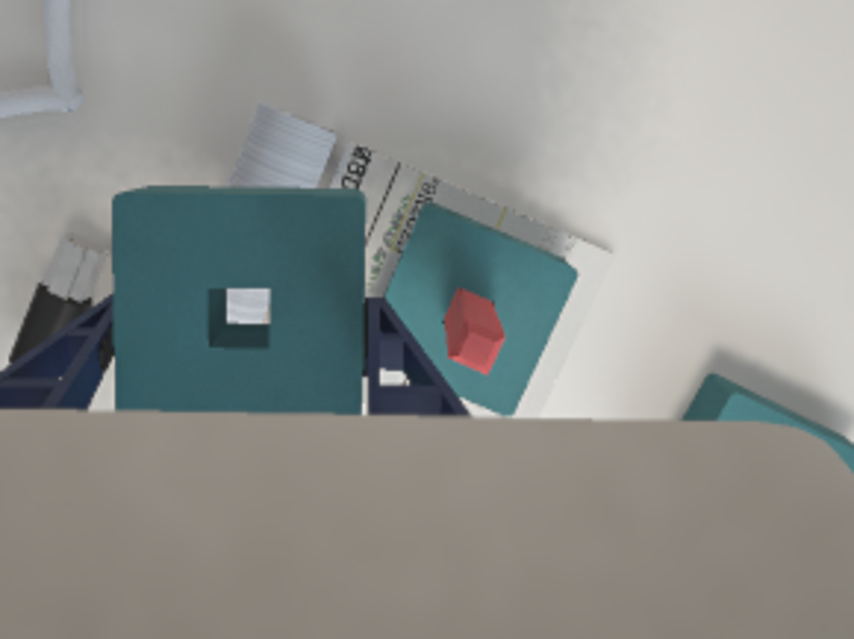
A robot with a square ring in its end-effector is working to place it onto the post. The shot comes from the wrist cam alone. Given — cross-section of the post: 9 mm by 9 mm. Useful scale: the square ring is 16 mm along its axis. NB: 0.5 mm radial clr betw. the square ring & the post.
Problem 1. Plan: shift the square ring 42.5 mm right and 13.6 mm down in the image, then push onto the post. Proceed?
No. Swing the square ring's tail end 4° left, pivoting on its leading end. Roll it 22° clockwise, as seen from its tail end. Then make that move, and push it straight on.

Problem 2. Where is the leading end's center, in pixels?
x=254, y=297

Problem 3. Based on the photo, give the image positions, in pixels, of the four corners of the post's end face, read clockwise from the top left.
x=470, y=331, x=495, y=342, x=484, y=367, x=458, y=356

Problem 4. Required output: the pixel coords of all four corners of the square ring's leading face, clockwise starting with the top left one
x=142, y=185, x=366, y=188, x=363, y=405, x=145, y=402

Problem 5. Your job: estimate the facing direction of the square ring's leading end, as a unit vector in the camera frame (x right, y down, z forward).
[0.00, -0.11, 0.99]

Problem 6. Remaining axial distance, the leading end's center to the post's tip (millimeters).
16.0 mm

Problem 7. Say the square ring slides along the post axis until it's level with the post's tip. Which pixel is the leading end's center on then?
x=271, y=280
